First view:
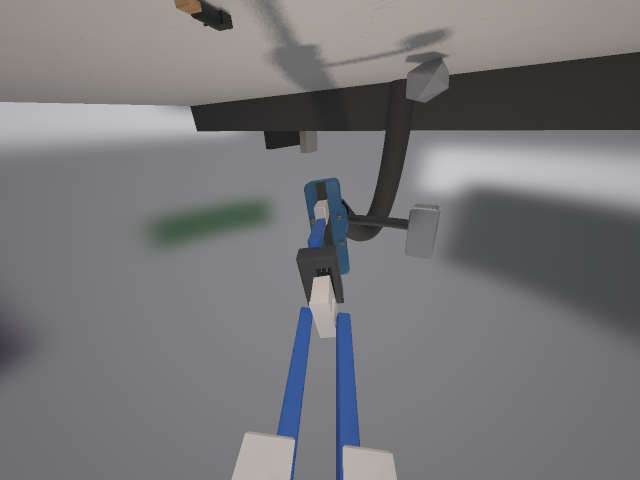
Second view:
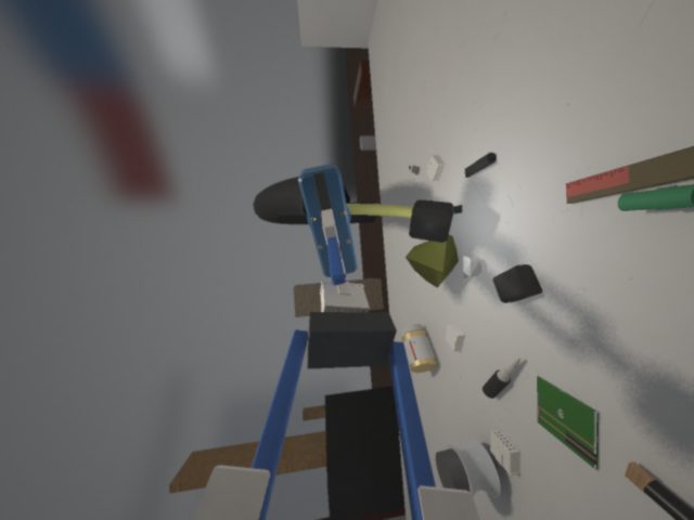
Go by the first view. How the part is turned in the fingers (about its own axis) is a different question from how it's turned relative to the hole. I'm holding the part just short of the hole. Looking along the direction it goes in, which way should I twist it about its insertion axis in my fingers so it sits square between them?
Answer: Clockwise
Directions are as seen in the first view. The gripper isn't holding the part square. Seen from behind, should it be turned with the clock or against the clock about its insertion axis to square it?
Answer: It should be turned with the clock.
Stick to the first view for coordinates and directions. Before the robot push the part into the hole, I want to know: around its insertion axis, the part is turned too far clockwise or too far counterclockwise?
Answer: Too far counterclockwise
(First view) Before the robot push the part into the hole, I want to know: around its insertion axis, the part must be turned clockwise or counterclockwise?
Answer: Clockwise
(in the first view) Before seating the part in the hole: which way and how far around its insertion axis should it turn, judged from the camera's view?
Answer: clockwise 3.2°
